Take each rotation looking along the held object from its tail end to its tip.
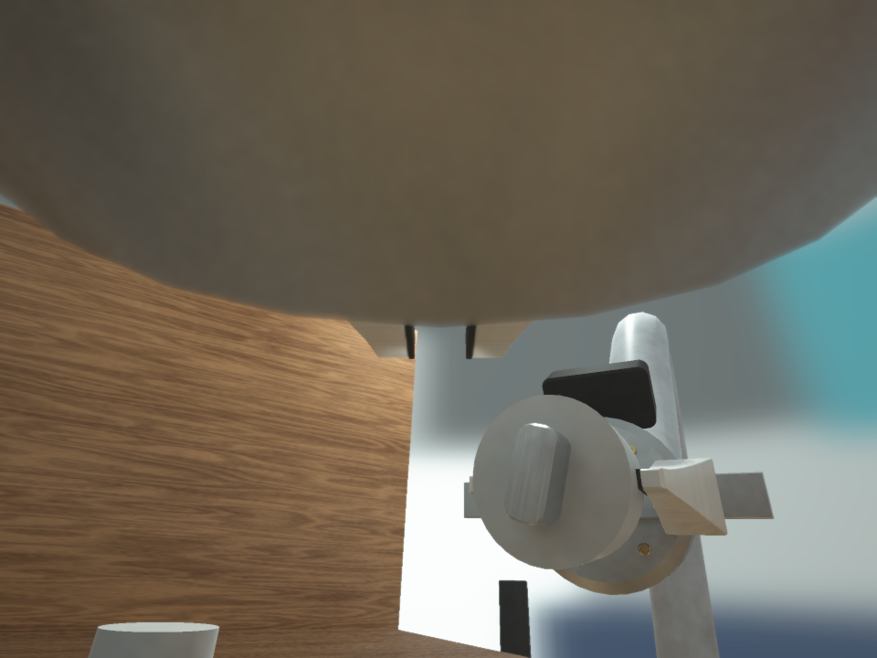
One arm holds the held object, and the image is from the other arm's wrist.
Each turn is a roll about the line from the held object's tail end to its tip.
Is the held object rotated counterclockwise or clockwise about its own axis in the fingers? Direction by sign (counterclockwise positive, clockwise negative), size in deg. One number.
14.6
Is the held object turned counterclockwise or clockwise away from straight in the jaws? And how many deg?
Counterclockwise, 14.6°
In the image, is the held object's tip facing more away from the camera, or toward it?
Toward
